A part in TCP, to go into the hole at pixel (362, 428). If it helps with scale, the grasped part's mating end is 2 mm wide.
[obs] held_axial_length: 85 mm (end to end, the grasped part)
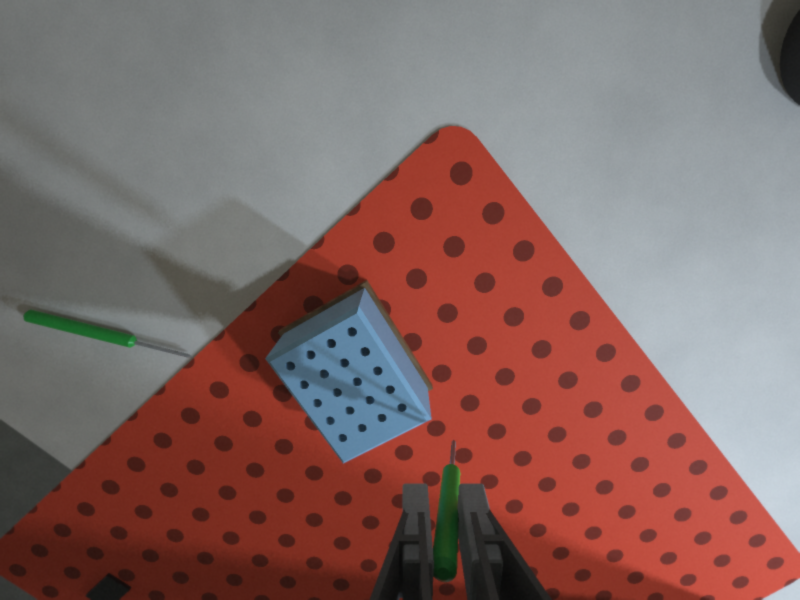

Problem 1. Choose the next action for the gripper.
Tilt the part's tail end 9° right and 15° farther from the camera, pivoting on its tip. Move the part 42 mm left and 3 mm closer to the camera. Then guide it straight in.
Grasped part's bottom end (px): [453, 439]
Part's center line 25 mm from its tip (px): [452, 464]
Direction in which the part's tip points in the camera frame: [0.16, -0.04, 0.99]
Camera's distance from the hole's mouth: 19.9 cm
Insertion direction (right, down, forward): [0.00, -0.29, 0.96]
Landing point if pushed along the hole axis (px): [452, 431]
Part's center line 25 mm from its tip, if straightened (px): [461, 479]
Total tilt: 17°
